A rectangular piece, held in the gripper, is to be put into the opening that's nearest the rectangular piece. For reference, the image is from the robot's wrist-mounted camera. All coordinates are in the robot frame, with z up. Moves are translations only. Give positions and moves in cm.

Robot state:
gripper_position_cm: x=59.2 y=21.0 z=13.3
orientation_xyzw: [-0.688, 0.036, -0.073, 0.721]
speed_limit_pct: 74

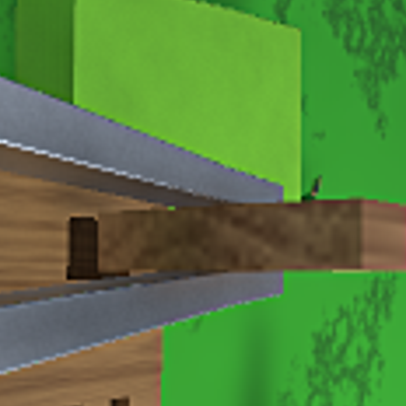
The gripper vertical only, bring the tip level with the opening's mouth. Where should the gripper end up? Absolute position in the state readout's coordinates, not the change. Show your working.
Now at x=59.2 y=21.0 z=13.3
Move by x=0.0 y=0.0 z=-0.8
x: 59.2 + 0.0 = 59.2
y: 21.0 + 0.0 = 21.0
z: 13.3 - 0.8 = 12.5
=> x=59.2 y=21.0 z=12.5
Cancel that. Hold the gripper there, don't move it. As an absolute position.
x=59.2 y=21.0 z=13.3
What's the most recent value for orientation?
[-0.688, 0.036, -0.073, 0.721]
